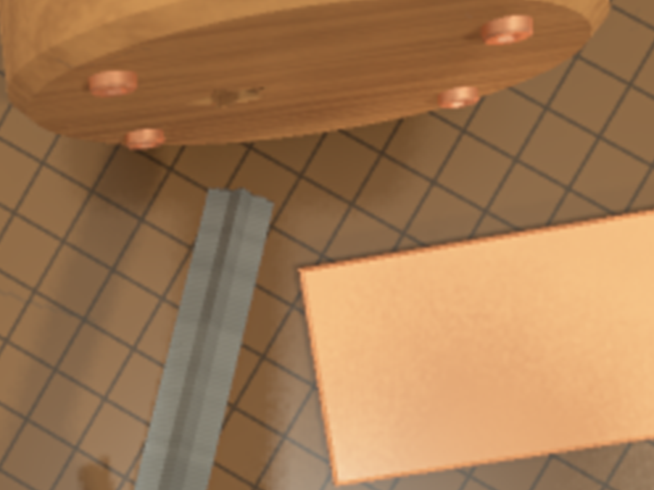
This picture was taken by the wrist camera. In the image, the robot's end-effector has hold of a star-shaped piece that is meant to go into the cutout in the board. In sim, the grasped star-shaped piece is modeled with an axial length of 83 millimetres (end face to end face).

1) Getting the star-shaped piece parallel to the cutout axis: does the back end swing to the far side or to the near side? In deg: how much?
14 degrees to the far side

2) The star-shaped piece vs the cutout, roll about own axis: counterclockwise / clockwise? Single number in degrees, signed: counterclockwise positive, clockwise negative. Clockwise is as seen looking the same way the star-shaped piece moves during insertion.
-21

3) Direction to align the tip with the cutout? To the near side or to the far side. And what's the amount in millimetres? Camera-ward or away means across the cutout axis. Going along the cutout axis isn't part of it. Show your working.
Tip at (241, 195), cutout at (231, 97)
Gap along the axis ≈ 10.5 mm
Pushed straight in, it lands at (231, 103)
Its miss has a component of 6.4 px to the far side
Scale that way ≈ 1.92 px/mm
Offset = 6.4 / 1.92 = 3.3 mm
Answer: 3.3 mm to the near side

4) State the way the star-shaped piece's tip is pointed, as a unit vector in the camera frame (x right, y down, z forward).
[0.24, -0.95, 0.22]

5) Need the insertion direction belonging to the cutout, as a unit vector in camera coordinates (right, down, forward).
[-0.11, -0.99, 0.02]

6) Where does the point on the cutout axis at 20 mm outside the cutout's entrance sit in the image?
(252, 276)
